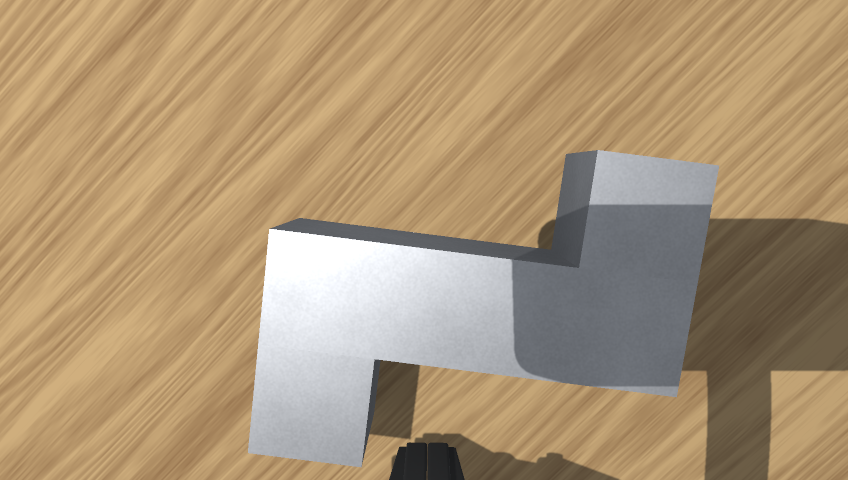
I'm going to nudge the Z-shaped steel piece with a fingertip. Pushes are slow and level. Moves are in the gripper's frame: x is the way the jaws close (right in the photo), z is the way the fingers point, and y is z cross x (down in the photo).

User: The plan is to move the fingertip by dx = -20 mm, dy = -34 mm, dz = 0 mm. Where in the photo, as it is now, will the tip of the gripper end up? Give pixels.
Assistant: (356, 347)

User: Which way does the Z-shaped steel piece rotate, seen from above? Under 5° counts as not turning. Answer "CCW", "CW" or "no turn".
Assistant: CW

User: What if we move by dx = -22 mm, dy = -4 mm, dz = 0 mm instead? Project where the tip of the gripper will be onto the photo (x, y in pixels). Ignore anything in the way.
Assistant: (350, 450)
